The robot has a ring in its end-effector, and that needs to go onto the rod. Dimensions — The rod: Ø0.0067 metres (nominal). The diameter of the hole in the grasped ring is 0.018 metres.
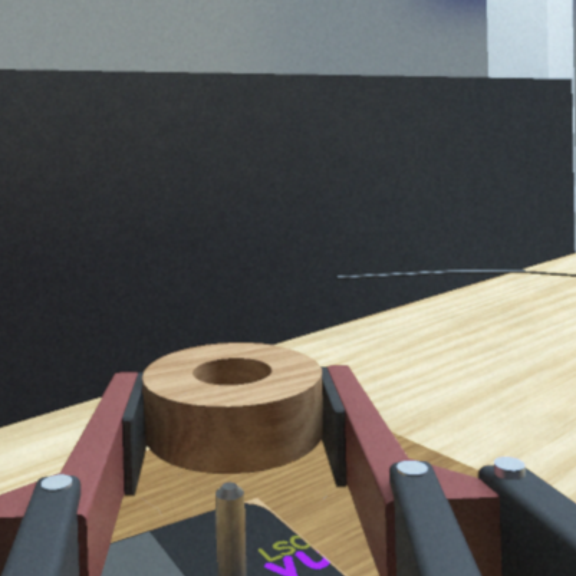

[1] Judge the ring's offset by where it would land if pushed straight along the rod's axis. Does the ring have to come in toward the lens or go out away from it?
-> out
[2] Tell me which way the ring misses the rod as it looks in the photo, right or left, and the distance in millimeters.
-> Right, 1.5 millimeters
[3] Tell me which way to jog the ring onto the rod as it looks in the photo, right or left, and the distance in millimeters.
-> Left, 1.5 millimeters
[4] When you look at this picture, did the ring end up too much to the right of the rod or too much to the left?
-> right
